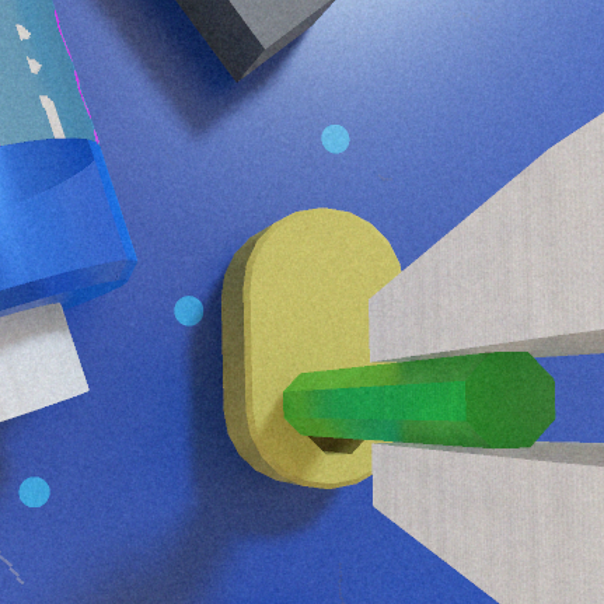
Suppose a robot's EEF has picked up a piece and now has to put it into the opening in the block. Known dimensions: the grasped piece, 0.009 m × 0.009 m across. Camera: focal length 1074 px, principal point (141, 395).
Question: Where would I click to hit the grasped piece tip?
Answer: (313, 404)

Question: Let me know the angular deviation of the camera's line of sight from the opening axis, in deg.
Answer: 20.1°

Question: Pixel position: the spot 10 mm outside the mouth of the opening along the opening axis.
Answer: (363, 423)

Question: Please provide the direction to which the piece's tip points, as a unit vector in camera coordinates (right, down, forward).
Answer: [-0.17, 0.01, 0.99]

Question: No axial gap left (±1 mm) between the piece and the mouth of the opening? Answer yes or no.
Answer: Yes

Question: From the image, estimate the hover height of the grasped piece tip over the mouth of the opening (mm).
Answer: 0.2 mm

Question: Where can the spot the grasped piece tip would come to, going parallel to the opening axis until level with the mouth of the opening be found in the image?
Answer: (312, 404)

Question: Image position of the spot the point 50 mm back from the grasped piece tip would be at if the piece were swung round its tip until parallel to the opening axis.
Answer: (476, 400)

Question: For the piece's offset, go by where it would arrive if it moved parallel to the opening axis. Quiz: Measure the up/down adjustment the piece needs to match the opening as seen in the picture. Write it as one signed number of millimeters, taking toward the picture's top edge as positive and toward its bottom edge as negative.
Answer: -2.7 mm

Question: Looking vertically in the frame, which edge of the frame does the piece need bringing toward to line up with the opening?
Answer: The bottom edge

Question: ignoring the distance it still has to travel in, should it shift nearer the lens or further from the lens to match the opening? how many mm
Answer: further from the lens, 3.9 mm

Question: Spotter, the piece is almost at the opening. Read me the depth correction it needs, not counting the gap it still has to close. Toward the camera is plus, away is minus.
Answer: -3.9 mm
